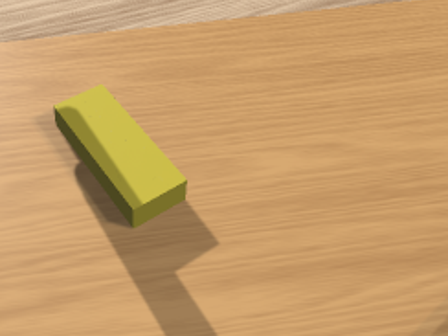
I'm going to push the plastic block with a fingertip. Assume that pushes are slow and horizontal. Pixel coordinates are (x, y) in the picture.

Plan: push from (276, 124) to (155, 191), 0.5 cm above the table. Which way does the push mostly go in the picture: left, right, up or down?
left

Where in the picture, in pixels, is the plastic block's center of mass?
(116, 150)

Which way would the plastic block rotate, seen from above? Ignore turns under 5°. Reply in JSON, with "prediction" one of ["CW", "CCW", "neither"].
{"prediction": "CW"}
